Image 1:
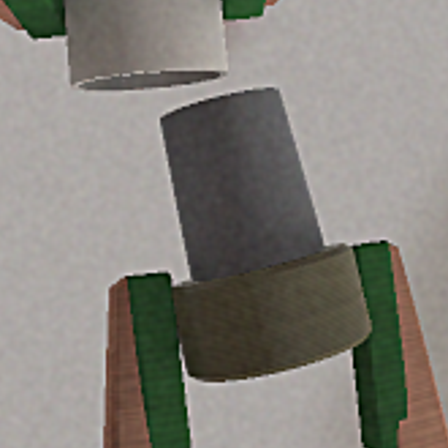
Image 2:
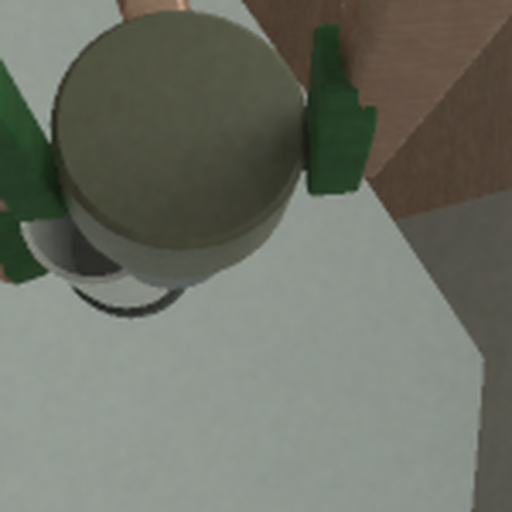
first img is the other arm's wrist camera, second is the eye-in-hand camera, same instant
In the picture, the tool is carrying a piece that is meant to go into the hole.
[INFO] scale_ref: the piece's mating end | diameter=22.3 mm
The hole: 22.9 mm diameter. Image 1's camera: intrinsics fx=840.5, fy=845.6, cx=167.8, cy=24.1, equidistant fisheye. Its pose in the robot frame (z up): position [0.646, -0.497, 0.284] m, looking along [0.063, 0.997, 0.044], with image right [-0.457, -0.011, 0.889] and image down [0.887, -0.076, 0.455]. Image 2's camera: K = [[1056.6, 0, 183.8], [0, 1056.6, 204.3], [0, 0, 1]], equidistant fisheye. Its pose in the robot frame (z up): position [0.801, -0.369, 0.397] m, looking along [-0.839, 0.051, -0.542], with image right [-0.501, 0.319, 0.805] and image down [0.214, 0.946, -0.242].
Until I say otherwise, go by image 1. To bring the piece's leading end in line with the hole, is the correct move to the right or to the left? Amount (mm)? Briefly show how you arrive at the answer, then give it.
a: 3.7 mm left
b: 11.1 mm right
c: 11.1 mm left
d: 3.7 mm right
Tip at (219, 106), hole at (149, 81)
Gap along the axis ≈ 4.4 mm
Pushed straight in, it lands at (217, 79)
Its miss has a component of 67.8 px to the right
Scale that way ≈ 6.09 px/mm
Offset = 67.8 / 6.09 = 11.1 mm
=> c
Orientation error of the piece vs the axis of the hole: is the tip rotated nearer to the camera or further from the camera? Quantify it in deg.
Further, 5 degrees
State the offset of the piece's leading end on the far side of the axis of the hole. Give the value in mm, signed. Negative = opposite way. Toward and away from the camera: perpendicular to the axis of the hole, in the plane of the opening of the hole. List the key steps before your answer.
Image 1: tip at (219, 106), hole at (149, 81)
Image 2: tip at (171, 225), hole at (94, 207)
Let g be the gap along the axis, d the offset away from image 1's camera, and s the offset to the right in image 1
s ≈ 11.1 mm
In image 1 it looks 5.2 mm out along the axis: 0.99 g + 0.11 d = 5.2
In image 2 it looks -10.0 mm out along the axis: 0.24 g - 0.91 d - 0.35 s = -10.0
Solving: g = 4.4 mm, d = 7.9 mm
=> 7.9
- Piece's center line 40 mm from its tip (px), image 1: (276, 338)
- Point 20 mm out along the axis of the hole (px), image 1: (160, 206)
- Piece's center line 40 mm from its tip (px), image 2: (179, 131)
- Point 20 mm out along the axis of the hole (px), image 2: (73, 182)
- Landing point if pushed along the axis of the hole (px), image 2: (174, 229)
